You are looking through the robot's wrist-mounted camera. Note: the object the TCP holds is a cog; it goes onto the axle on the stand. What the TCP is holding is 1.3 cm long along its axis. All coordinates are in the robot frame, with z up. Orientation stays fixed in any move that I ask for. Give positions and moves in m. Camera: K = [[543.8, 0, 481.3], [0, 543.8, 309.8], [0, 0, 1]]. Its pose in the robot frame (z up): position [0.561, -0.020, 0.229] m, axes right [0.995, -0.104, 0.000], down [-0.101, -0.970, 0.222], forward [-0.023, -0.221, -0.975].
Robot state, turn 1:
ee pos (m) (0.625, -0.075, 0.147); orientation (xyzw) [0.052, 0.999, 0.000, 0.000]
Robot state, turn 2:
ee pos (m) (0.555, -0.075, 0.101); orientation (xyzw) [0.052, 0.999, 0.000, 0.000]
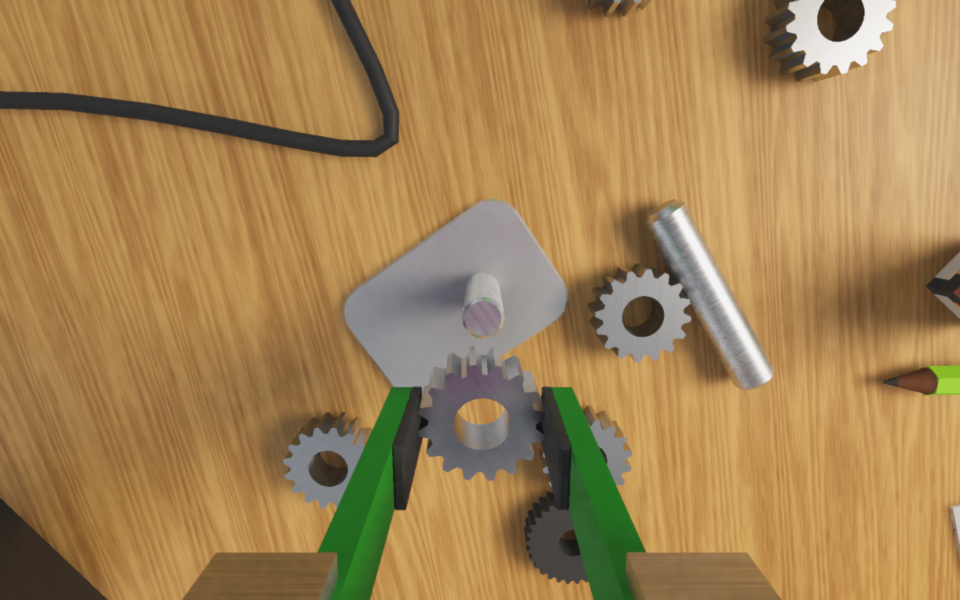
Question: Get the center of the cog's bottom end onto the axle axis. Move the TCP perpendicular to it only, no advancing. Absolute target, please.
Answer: (0.558, -0.054, 0.101)
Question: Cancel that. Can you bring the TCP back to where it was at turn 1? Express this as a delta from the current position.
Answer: (0.070, 0.000, 0.046)
